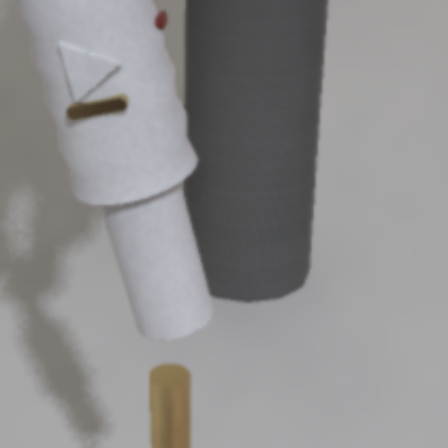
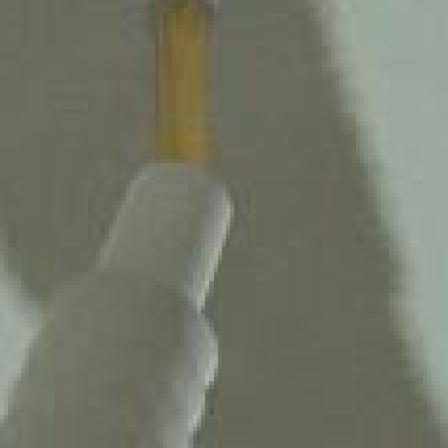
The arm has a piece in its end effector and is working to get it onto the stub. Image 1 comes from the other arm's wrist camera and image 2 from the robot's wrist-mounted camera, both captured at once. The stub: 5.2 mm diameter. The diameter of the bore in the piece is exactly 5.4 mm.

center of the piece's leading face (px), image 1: [175, 319]
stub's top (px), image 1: [169, 375]
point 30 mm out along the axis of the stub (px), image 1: [167, 150]
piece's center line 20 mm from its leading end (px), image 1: [134, 173]
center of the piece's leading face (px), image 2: [179, 203]
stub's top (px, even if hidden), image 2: [180, 187]
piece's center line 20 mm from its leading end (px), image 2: [128, 342]
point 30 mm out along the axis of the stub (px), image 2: [182, 371]
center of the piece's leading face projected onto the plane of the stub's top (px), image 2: [179, 167]
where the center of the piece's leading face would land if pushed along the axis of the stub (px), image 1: [176, 366]
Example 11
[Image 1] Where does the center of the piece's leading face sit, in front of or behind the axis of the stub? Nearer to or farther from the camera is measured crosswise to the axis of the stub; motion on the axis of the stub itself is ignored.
behind
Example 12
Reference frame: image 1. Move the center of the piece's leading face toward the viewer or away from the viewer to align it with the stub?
toward
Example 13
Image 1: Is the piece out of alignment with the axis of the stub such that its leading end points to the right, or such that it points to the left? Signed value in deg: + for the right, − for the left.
13.4
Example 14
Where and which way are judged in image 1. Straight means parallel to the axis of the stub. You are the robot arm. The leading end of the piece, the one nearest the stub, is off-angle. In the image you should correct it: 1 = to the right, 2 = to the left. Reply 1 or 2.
2
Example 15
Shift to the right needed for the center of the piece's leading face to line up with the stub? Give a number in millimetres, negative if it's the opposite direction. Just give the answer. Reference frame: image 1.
-0.8
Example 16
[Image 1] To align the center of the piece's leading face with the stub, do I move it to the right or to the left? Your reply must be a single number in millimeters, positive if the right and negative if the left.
-0.8
